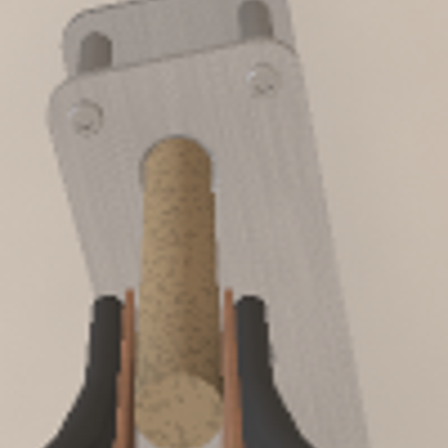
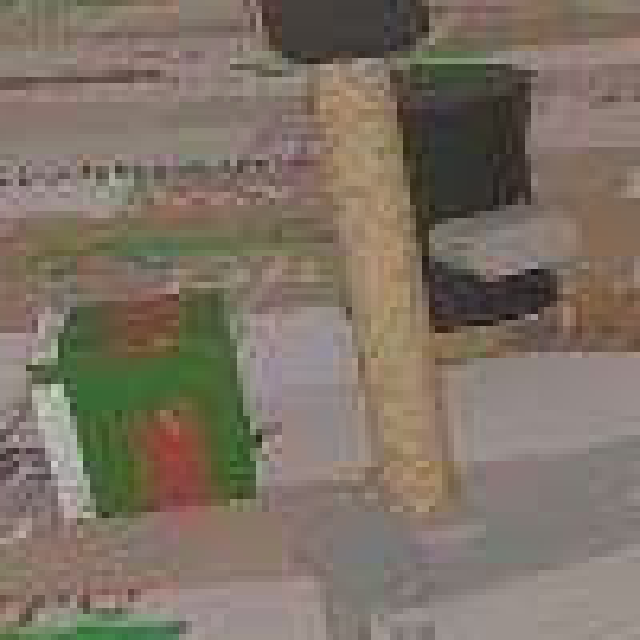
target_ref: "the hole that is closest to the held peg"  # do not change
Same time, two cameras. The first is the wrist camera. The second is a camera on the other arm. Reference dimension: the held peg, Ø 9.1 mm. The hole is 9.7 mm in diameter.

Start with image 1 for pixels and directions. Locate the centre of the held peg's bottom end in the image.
(179, 169)

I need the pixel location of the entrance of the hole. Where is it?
(179, 173)

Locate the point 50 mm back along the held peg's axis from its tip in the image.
(179, 346)

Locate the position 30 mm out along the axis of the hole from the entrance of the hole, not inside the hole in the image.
(179, 267)

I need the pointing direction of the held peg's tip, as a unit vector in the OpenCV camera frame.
[0.00, -0.51, 0.86]

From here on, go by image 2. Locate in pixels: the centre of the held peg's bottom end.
(420, 500)

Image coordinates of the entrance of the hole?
(453, 542)

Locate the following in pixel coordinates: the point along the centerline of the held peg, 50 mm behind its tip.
(349, 78)

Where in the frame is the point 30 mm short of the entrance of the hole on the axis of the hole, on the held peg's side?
(415, 305)

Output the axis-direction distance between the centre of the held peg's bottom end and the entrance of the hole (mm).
6.1 mm

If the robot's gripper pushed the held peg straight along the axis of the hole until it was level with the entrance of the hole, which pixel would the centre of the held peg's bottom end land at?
(428, 546)

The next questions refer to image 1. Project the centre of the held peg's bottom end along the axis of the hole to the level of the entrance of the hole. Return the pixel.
(179, 152)
